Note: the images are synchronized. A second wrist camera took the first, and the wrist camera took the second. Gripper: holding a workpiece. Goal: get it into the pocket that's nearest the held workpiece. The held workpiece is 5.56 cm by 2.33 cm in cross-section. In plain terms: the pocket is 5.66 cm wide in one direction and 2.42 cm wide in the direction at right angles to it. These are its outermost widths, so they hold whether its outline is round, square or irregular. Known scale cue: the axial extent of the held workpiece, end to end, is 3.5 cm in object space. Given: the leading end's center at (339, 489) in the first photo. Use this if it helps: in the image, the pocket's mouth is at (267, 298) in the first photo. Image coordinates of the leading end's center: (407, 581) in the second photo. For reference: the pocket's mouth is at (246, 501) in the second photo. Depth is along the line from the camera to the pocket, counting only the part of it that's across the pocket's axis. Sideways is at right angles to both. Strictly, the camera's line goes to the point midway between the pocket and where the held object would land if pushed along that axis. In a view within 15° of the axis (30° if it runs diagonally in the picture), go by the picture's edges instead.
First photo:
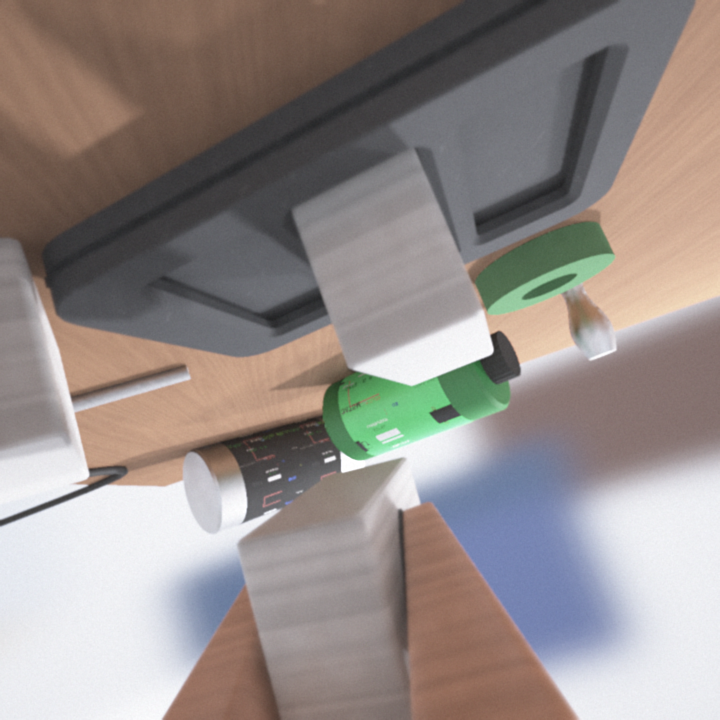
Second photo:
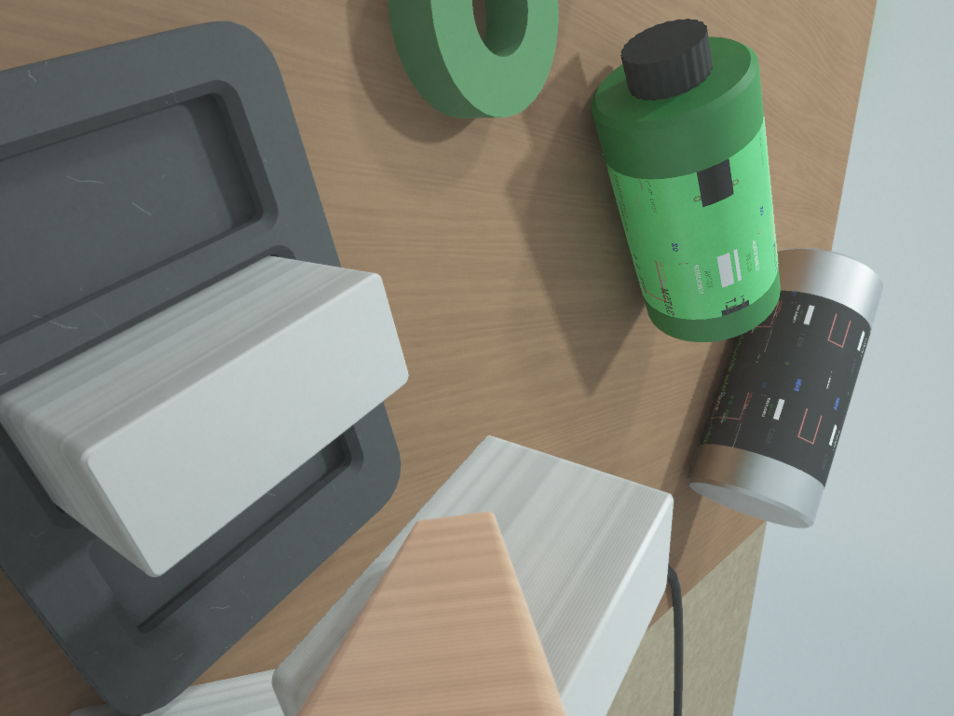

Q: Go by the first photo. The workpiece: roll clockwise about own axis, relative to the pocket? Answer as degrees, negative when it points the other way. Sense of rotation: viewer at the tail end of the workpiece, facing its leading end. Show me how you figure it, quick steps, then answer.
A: Across its leading end, its midline runs from (292, 500) to (387, 477)
Matched to the pocket, that would run from (293, 500) to (387, 478)
So it's rolled about 2° clockwise
Final answer: 2
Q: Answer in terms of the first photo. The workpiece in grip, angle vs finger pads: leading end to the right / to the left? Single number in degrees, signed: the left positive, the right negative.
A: -6
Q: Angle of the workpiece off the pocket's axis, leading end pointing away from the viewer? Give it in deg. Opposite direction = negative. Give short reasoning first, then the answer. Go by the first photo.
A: If it were straight, the workpiece would be seen about 92° from end-on
It's seen about 99° from end-on
Its tail end leans 99 - 92 = 7° away from the viewer, so its leading end points toward the viewer
Final answer: -7
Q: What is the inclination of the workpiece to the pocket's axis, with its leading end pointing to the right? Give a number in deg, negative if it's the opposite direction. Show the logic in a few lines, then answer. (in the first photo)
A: Leading end at (339, 489)
30 mm back along its center line: (377, 628)
If it were straight, that would be at (387, 631)
The difference has a component of 8.8 px to the left
At about 4.84 px/mm, that's 8.8 / 4.84 = 1.8 mm
Its tail end leans asin(1.8 / 30) = 3° that way, so its leading end points to the right
Final answer: 3
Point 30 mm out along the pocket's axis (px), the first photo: (308, 419)
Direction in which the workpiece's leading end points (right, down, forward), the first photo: [-0.27, -0.96, 0.07]
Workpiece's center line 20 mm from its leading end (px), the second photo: (512, 631)
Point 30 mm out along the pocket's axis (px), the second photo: (342, 553)
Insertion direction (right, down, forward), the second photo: [-0.77, -0.19, 0.60]
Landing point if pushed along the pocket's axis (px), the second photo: (245, 495)
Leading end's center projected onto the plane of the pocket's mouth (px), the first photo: (273, 296)
